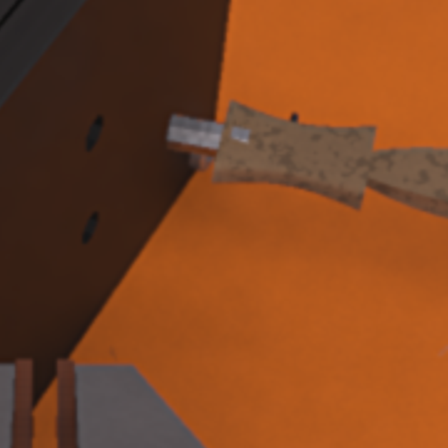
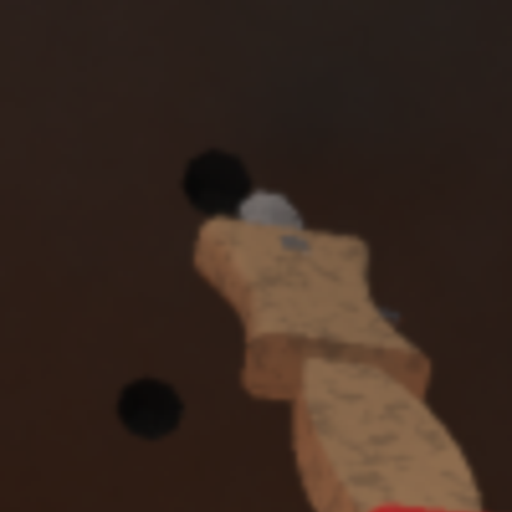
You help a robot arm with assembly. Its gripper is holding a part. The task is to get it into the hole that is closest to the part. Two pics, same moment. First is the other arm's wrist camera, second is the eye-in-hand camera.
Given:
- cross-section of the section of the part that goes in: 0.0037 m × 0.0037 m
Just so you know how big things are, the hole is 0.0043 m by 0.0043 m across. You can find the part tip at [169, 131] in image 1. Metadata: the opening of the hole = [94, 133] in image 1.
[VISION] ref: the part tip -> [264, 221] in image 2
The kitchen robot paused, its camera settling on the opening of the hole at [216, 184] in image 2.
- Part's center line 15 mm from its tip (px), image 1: [300, 155]
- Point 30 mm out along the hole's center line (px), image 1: [336, 230]
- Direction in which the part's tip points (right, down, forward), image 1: [-0.97, -0.20, 0.13]
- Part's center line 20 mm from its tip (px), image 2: [328, 354]
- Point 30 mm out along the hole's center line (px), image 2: [169, 339]
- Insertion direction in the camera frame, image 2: [-0.02, -0.47, 0.88]
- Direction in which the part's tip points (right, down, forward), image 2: [-0.26, -0.53, 0.80]
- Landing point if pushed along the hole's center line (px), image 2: [273, 185]
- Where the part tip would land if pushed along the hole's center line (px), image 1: [108, 107]
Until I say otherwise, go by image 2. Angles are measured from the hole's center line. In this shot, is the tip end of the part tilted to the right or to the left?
It's tilted to the left.
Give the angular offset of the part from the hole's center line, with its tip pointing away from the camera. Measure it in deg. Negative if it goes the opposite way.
-1
